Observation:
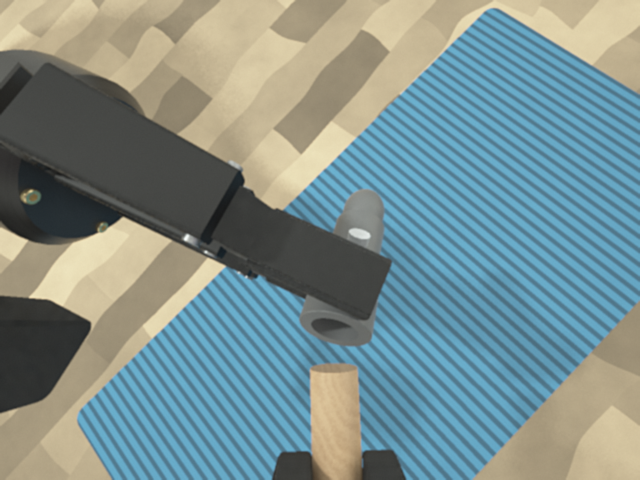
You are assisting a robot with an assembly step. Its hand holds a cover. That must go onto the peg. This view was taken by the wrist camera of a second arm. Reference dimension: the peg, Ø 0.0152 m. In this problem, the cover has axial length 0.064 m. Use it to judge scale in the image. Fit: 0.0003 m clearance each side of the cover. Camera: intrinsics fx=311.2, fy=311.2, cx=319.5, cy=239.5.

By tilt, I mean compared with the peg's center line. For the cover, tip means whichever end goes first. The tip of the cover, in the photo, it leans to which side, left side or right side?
left
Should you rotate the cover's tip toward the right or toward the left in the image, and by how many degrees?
Toward the right, 15°
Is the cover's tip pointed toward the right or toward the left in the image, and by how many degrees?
Toward the left, 15°
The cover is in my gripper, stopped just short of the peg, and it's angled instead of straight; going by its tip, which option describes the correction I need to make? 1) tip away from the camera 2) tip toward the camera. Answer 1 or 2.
1
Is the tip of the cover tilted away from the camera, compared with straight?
No
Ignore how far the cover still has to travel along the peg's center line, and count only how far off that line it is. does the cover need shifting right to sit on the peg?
no
